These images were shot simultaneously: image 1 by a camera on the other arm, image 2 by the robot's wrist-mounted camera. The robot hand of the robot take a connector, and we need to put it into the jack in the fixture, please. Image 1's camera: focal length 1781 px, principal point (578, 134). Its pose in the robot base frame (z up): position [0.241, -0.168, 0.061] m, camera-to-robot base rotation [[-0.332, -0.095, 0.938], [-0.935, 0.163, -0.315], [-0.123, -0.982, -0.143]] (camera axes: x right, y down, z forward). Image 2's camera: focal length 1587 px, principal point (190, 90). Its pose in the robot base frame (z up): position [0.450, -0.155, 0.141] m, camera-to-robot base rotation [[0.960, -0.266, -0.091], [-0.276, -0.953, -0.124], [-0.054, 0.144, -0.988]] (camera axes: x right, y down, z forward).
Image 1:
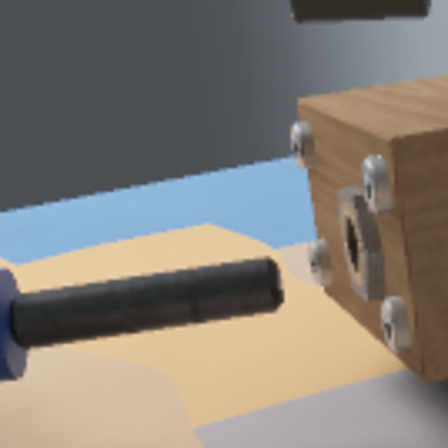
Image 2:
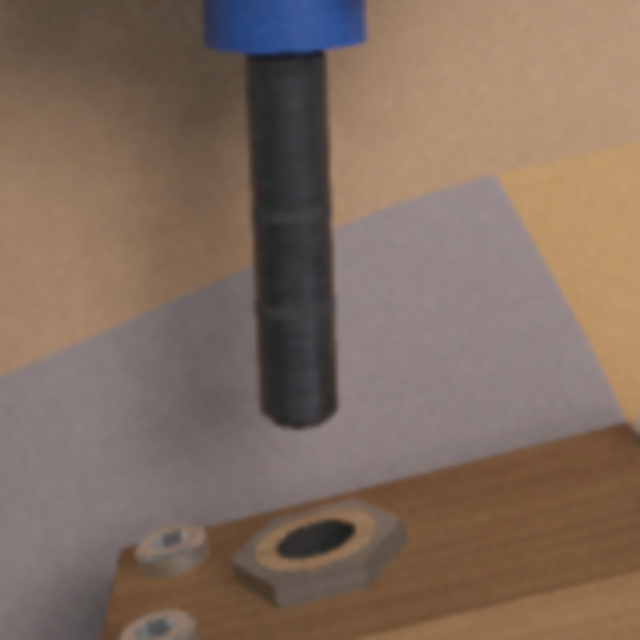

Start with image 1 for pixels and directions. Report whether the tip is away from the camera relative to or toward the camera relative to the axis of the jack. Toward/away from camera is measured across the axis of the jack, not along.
Away
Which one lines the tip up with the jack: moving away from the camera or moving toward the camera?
Toward
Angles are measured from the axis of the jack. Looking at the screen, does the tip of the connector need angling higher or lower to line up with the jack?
Higher
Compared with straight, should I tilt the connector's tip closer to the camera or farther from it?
Farther from the camera.
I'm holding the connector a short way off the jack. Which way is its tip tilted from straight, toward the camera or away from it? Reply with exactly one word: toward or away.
toward
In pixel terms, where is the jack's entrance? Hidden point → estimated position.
(353, 244)
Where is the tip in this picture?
(280, 283)
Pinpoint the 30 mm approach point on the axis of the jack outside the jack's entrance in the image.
(84, 294)
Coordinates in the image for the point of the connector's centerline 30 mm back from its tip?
(13, 323)
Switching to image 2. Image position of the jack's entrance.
(315, 539)
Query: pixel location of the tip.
(299, 419)
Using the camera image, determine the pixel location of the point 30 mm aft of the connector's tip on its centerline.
(285, 42)
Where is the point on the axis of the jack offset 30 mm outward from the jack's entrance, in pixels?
(209, 175)
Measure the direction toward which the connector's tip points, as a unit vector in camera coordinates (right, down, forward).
[0.04, 0.99, 0.14]
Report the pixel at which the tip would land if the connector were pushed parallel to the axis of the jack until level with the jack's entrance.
(328, 519)
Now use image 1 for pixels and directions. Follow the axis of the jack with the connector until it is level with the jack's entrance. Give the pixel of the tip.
(354, 268)
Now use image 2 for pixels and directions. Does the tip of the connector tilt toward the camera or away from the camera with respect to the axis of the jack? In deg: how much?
Away, 1 degree
